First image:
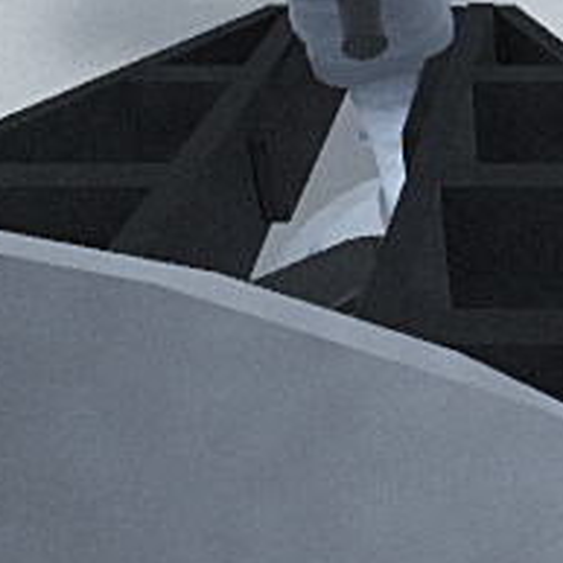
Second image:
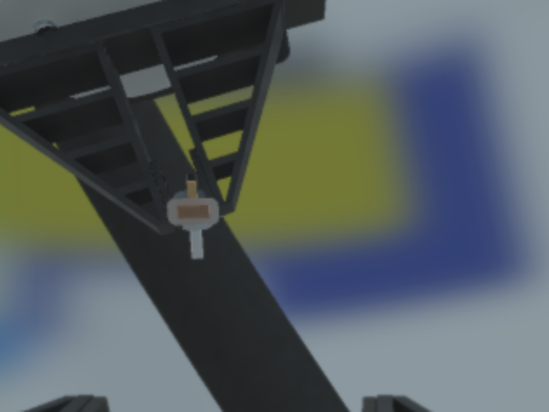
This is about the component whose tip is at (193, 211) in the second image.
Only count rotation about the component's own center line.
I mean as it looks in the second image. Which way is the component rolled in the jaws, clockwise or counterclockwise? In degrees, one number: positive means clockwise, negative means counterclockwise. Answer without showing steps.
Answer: 16.8
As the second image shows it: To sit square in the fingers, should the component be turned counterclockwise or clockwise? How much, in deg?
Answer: Counterclockwise, 16.8 degrees
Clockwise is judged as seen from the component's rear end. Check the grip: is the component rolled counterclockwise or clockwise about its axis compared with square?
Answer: Counterclockwise
